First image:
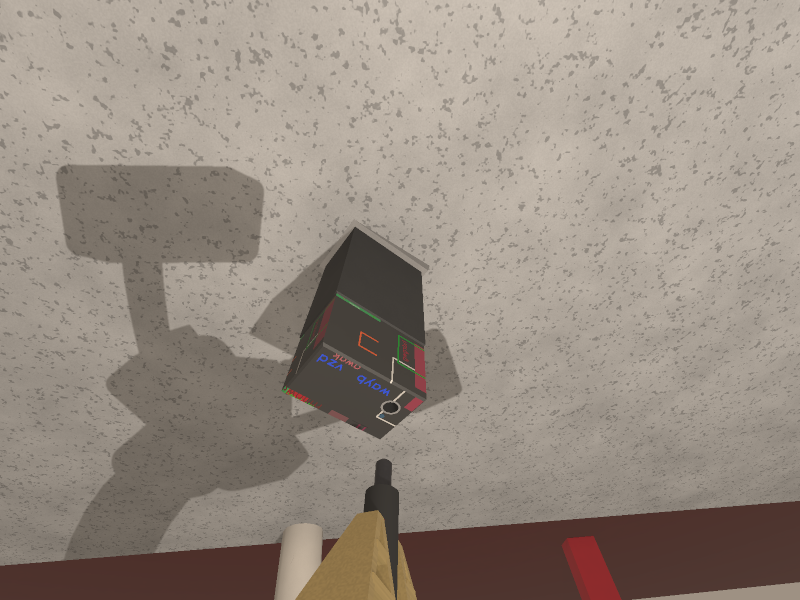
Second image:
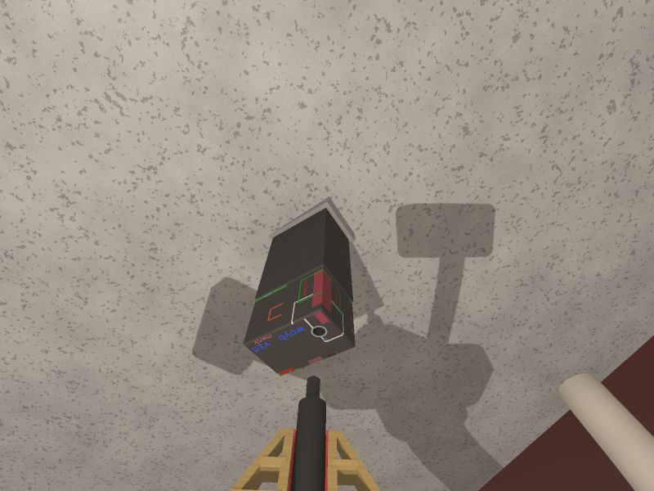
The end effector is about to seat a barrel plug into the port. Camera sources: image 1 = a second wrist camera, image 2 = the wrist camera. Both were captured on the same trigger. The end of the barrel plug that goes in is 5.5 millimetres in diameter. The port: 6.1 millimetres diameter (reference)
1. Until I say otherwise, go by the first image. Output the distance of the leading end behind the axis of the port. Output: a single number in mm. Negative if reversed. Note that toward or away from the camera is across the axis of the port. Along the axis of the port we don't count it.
-0.9

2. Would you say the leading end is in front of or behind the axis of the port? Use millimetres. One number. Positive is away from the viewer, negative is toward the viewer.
-0.9

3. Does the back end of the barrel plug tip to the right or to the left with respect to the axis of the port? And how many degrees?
0 degrees

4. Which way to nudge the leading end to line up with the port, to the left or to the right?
right
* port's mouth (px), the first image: [390, 407]
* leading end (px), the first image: [384, 462]
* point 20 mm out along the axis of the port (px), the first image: [388, 452]
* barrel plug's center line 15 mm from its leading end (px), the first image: [381, 506]
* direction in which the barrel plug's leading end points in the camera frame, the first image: [0.02, -0.56, 0.83]
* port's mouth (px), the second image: [319, 331]
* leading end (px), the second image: [313, 378]
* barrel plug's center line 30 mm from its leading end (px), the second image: [309, 459]
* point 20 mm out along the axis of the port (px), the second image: [317, 368]
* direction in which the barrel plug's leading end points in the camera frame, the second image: [0.01, -0.55, 0.84]
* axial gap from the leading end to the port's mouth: 24.3 mm
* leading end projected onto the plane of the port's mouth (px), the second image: [316, 332]
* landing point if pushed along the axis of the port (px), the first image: [387, 405]
